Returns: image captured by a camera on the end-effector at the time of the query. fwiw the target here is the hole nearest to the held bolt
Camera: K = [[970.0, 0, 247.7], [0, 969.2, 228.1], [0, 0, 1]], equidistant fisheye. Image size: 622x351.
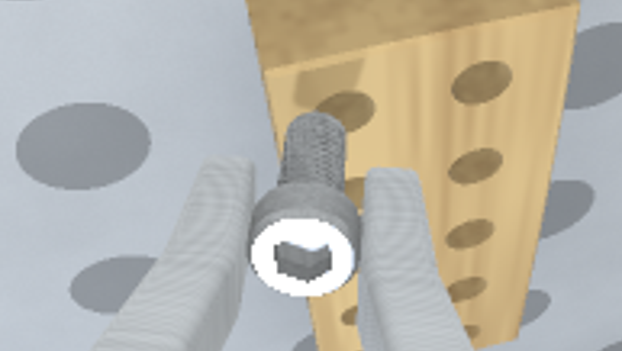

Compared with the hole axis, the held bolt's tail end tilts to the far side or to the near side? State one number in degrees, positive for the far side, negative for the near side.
-21
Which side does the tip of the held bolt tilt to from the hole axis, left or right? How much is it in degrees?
11° right
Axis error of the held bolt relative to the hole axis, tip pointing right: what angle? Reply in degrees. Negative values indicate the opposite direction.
11
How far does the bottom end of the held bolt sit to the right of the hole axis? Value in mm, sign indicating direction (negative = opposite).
-5.3
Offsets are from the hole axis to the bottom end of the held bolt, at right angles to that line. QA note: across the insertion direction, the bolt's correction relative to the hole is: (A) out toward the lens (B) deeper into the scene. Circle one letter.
B
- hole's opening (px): [343, 113]
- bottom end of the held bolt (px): [316, 136]
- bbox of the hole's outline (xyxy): [311, 91, 375, 134]
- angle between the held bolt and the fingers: 0°
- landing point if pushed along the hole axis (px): [307, 107]
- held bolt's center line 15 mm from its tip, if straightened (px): [337, 213]
